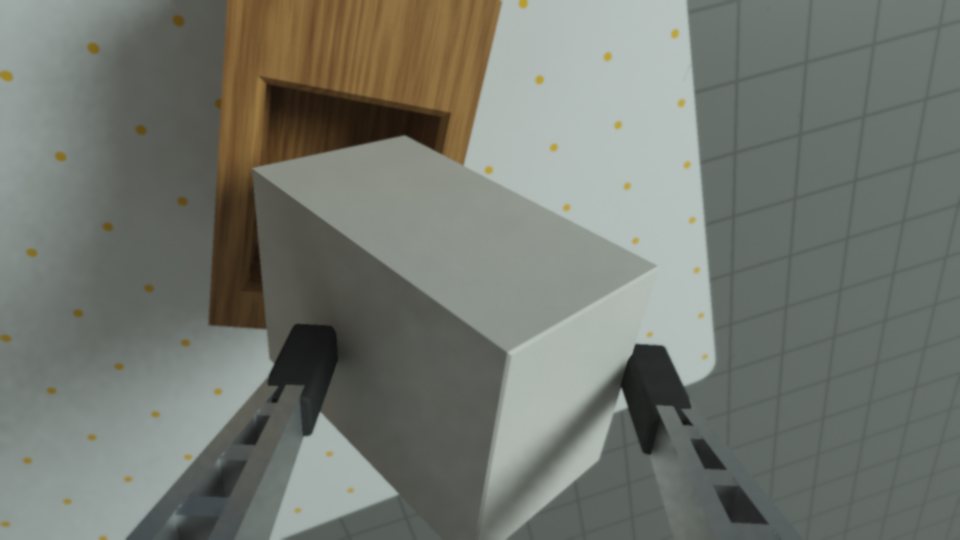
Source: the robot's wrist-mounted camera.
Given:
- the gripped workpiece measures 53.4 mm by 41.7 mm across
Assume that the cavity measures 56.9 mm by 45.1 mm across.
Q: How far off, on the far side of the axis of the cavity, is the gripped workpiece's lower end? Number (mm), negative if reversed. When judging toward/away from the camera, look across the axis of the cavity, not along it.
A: 5.5
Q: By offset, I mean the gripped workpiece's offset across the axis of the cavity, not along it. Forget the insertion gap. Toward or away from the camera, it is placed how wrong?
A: Too far away from the camera
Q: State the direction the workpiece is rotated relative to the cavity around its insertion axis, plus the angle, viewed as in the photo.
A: counterclockwise, 10°
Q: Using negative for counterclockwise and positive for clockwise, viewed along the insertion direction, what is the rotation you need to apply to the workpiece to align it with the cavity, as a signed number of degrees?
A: +10°
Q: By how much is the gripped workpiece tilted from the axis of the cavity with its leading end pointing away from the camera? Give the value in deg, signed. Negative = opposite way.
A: -7
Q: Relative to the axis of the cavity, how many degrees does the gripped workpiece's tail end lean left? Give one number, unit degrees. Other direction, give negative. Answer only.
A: -32
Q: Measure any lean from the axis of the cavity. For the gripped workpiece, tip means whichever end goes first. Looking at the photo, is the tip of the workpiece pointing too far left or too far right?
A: It's pointing too far left.
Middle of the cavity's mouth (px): (342,204)
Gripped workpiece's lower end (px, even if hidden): (335,247)
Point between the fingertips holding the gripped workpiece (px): (480,351)
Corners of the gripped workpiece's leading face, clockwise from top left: (253,169), (402,137), (394,302), (269,355)
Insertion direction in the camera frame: [-0.23, -0.47, 0.85]
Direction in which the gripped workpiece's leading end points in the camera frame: [-0.70, -0.45, 0.56]
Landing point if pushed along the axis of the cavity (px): (334,223)
